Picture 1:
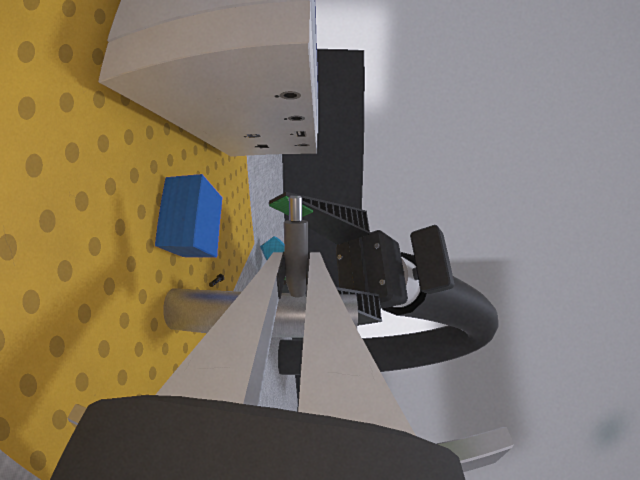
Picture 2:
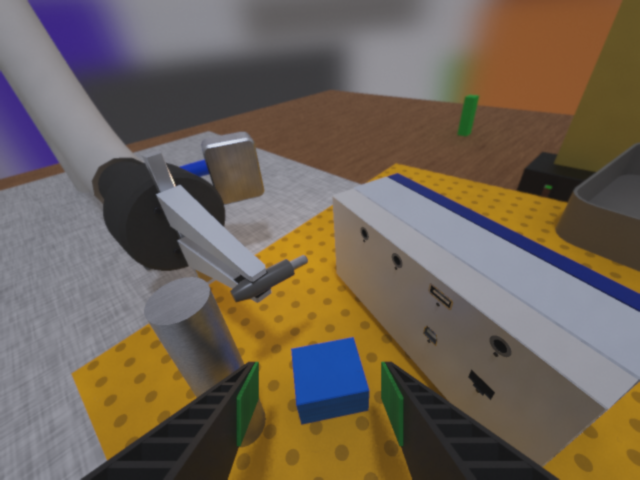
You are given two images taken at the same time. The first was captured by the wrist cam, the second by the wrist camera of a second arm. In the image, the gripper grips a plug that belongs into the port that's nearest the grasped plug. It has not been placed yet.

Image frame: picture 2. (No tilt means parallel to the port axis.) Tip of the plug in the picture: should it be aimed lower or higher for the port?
lower

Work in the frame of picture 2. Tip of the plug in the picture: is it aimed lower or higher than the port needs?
higher

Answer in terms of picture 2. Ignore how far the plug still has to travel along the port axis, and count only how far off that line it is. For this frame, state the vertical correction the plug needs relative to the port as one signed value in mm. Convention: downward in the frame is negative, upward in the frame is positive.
+1.1 mm

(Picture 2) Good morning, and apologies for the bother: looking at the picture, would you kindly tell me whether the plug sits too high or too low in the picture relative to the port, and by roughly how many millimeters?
Too low, by 1.1 mm

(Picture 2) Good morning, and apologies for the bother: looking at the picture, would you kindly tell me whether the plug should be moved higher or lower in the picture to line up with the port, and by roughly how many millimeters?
Higher, by 1.1 mm

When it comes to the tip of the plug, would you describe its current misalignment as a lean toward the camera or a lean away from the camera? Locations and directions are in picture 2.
Away

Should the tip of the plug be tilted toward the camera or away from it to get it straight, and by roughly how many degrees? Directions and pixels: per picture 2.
Toward the camera, 6°

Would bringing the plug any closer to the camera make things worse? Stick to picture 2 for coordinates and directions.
Yes

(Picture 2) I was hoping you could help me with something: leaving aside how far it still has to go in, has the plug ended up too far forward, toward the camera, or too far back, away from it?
forward
